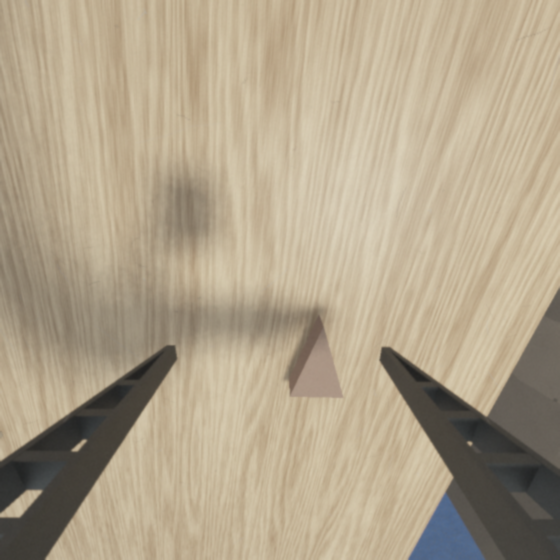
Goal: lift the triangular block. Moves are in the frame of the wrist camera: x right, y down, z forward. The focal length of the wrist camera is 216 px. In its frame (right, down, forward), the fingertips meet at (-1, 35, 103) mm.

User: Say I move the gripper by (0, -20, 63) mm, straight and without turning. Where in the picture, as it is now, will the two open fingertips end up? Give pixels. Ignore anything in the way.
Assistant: (215, 298) and (341, 299)

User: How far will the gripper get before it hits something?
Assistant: About 58 mm

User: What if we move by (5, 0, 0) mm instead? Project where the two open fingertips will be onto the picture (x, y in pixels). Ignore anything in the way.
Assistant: (186, 352) and (390, 353)

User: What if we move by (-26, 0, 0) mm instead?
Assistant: (122, 352) and (326, 353)

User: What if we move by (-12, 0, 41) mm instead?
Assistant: (187, 331) and (333, 332)
